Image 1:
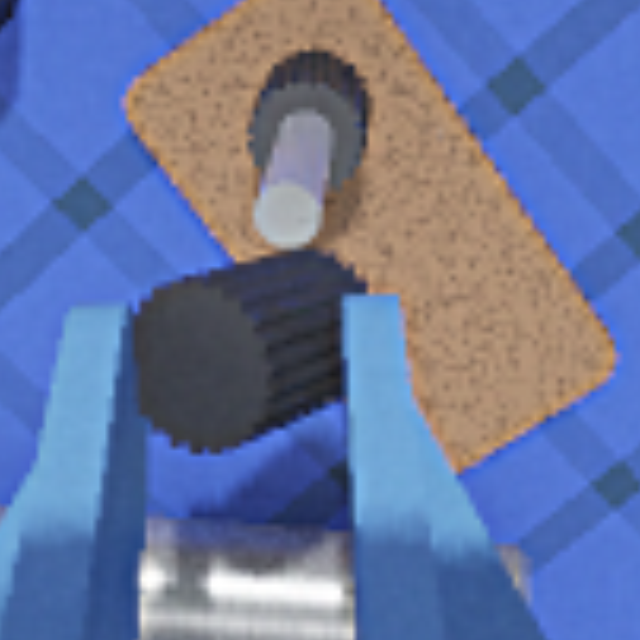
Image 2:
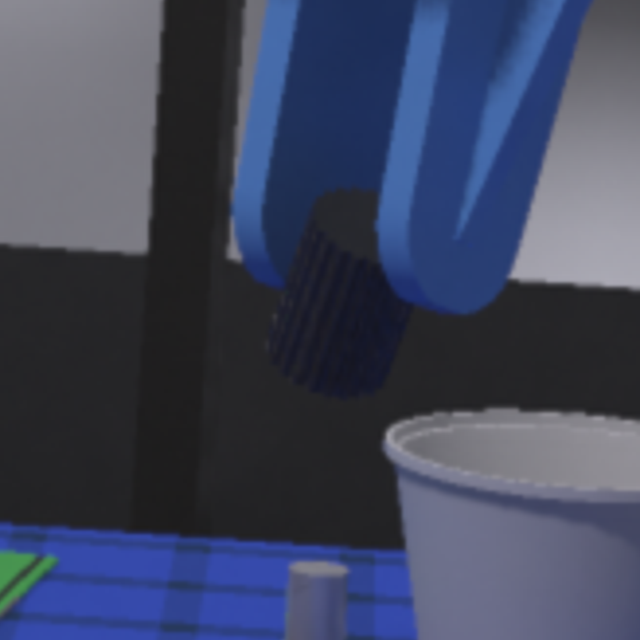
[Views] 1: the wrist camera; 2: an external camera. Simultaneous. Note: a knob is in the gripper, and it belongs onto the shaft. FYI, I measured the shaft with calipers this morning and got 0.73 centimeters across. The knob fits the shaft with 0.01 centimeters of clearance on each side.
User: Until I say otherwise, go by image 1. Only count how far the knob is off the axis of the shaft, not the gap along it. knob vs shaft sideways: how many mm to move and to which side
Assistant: 5 mm, left

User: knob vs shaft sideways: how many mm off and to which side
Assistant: 5 mm, right

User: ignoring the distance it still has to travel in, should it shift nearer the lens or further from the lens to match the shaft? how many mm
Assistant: nearer the lens, 2 mm

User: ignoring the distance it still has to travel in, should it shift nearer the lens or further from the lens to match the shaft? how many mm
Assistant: nearer the lens, 2 mm

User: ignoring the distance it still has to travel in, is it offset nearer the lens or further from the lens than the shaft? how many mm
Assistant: further from the lens, 2 mm

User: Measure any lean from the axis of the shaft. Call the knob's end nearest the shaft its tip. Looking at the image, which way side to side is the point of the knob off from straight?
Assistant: Right

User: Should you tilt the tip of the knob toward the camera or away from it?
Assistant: toward

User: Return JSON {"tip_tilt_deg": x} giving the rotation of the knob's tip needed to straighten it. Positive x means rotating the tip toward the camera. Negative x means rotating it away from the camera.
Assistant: {"tip_tilt_deg": 3}
